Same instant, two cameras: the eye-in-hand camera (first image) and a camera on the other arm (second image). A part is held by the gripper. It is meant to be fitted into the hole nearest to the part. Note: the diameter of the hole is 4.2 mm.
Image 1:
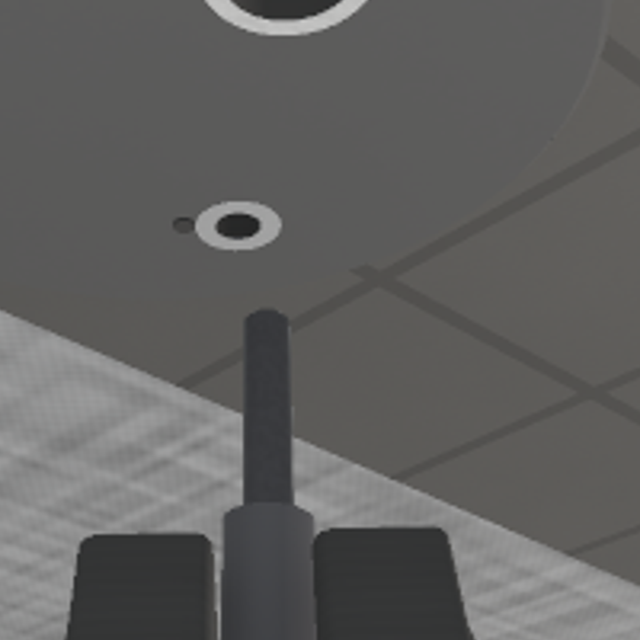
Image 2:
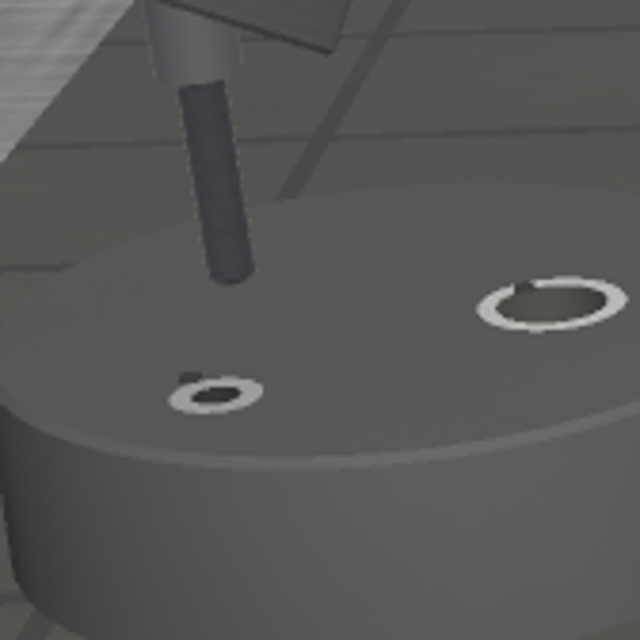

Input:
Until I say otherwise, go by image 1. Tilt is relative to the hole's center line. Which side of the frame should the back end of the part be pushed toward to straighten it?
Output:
Right

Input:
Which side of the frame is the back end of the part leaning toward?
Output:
Left

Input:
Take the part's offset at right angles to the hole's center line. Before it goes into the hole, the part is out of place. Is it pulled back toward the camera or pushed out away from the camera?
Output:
Pulled back

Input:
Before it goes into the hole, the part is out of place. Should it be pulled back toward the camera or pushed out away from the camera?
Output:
Pushed out

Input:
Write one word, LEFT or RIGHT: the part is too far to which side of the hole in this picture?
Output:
RIGHT

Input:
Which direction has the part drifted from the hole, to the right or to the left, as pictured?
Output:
It has drifted to the right.
